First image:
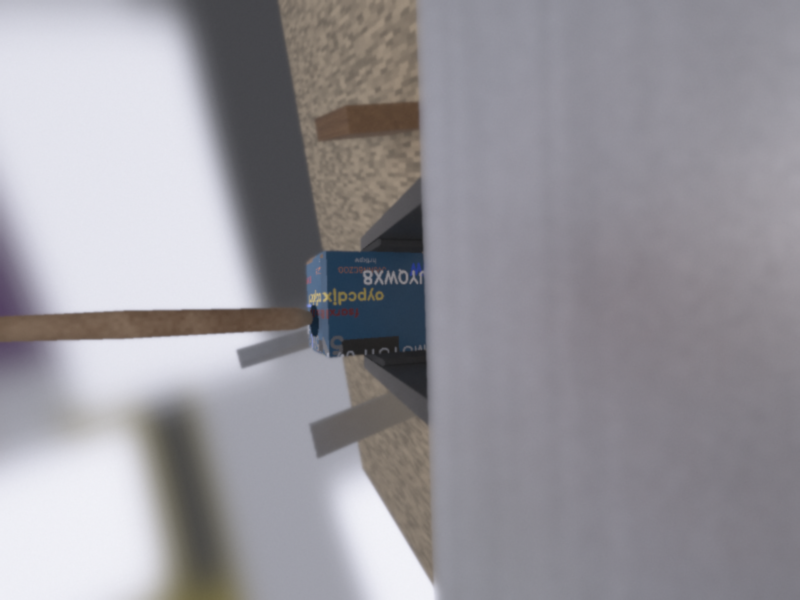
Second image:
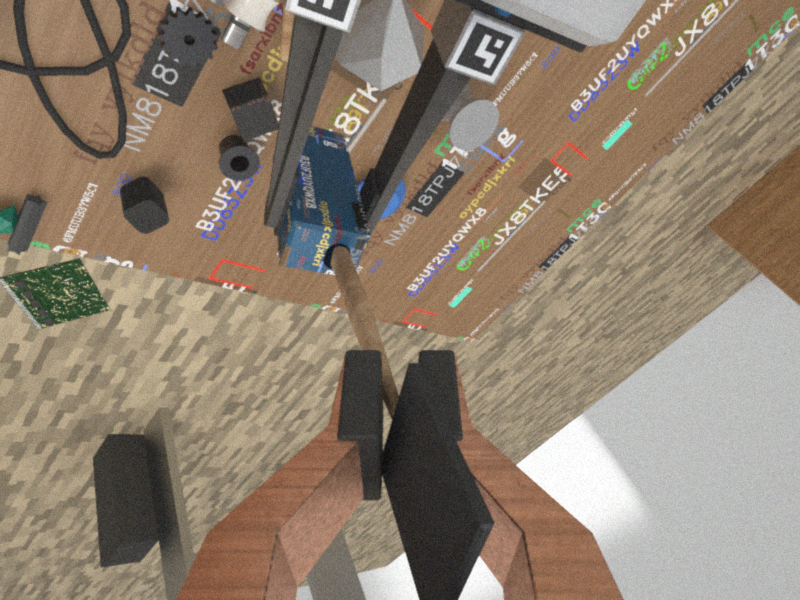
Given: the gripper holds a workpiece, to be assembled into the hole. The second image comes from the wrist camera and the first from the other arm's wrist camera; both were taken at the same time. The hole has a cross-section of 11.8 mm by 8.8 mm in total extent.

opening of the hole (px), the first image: (314, 320)
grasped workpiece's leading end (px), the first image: (308, 318)
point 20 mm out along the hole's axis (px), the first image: (235, 324)
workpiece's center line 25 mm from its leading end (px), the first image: (205, 322)
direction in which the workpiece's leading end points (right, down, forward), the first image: [0.79, -0.01, 0.61]
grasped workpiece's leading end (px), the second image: (338, 253)
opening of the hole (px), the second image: (336, 256)
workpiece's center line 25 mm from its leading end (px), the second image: (351, 289)
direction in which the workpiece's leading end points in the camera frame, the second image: [-0.26, -0.52, 0.81]
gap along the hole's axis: 2.2 mm
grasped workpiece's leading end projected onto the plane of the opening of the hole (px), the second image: (337, 249)
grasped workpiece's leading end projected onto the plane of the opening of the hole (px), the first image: (316, 317)

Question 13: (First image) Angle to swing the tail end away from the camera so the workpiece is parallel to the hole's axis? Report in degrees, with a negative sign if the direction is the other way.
+12.9

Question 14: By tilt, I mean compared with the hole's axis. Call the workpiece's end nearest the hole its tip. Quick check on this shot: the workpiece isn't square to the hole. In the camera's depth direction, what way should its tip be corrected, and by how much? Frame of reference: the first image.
Toward the camera, 12.9°

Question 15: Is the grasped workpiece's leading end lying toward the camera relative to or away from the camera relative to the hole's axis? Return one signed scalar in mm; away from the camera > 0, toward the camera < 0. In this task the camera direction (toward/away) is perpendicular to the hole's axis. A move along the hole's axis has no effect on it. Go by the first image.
-3.4

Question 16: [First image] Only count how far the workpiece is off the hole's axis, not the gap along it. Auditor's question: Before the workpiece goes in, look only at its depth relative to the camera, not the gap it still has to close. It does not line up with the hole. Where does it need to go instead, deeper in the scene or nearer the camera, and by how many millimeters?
Deeper in the scene, 3.4 mm

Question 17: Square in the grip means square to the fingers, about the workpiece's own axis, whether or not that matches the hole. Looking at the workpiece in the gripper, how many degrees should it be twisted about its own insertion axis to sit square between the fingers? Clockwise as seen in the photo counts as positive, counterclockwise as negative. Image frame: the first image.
-13.5°

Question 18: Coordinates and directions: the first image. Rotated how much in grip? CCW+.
-13.5°

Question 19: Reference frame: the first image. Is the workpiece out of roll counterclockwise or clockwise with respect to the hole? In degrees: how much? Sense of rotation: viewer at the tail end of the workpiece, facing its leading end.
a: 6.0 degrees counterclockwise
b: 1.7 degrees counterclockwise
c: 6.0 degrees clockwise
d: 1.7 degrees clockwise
a
